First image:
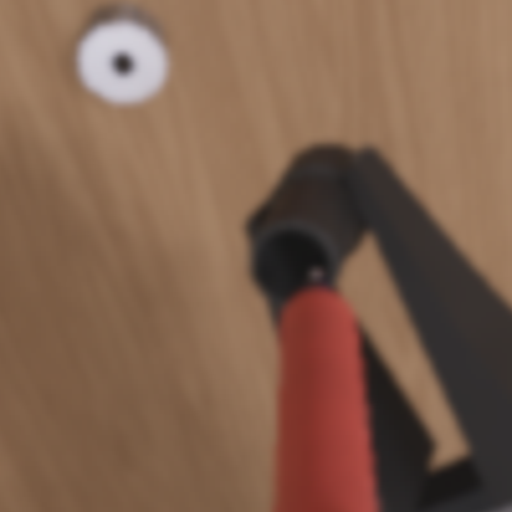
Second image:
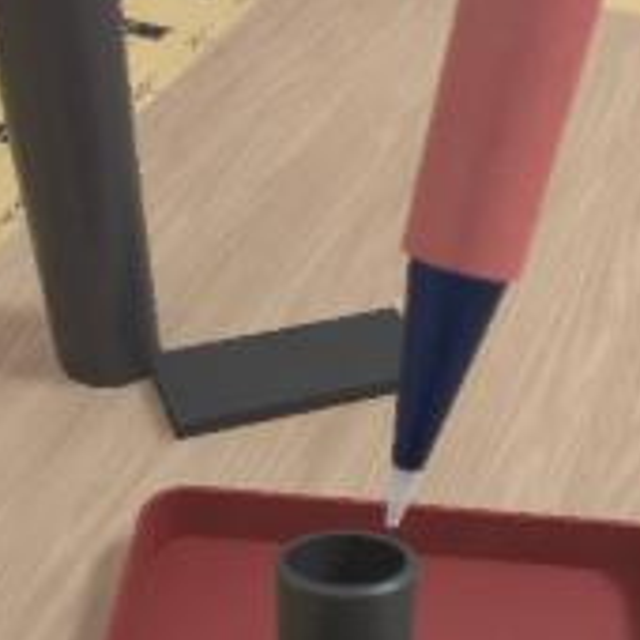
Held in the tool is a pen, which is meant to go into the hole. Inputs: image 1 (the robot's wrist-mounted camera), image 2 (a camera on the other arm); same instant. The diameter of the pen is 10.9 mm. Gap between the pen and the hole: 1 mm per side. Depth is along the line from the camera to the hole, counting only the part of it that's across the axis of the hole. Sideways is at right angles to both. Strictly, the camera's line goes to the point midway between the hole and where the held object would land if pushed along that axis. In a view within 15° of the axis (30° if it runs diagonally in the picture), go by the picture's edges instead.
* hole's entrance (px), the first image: [292, 266]
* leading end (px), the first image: [316, 274]
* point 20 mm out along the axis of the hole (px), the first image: [267, 316]
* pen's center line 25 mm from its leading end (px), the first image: [318, 325]
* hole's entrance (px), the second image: [346, 558]
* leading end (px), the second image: [391, 524]
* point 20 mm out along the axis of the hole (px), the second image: [347, 364]
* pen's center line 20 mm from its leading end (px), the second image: [444, 322]
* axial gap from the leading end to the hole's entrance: 4.5 mm
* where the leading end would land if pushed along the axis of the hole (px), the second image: [390, 565]
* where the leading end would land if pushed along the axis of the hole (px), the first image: [321, 263]
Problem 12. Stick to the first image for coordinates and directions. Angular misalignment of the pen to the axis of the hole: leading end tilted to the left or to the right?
left
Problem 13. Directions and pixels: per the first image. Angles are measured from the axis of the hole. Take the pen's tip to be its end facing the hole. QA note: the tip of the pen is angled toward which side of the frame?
Left
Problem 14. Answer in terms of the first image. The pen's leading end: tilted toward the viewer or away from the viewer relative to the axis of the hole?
away
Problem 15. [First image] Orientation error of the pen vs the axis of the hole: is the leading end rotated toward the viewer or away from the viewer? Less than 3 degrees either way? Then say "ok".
away
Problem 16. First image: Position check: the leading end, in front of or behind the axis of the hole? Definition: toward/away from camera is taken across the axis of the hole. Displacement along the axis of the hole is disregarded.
in front
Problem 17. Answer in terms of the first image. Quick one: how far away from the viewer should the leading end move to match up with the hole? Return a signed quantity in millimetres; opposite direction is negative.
2.7
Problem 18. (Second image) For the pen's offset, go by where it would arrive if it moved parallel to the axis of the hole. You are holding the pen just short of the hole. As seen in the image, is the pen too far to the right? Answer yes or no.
Yes
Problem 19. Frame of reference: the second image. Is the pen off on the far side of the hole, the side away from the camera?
No
